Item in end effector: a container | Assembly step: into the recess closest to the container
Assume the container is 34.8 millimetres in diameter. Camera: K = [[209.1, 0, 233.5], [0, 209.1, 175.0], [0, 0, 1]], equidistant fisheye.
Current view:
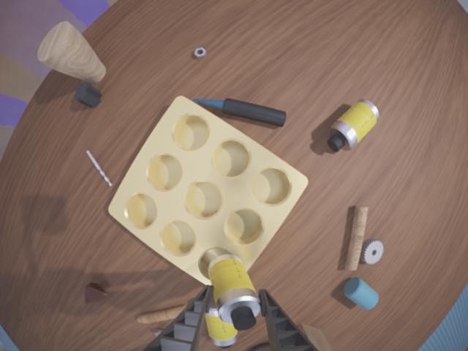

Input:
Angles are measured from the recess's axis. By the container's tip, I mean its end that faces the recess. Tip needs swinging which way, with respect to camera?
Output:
Away from the camera.

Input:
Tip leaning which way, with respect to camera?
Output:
Toward the camera.

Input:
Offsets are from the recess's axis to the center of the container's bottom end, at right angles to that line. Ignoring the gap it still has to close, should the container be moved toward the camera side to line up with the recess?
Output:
No

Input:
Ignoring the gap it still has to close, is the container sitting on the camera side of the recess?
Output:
Yes

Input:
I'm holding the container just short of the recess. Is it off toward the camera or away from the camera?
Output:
It's off toward the camera.

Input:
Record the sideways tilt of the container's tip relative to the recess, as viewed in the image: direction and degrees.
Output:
Left, 16.4°

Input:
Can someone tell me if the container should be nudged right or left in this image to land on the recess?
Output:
It should be nudged left.

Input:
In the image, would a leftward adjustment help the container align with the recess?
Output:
Yes

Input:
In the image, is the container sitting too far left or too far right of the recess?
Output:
Right
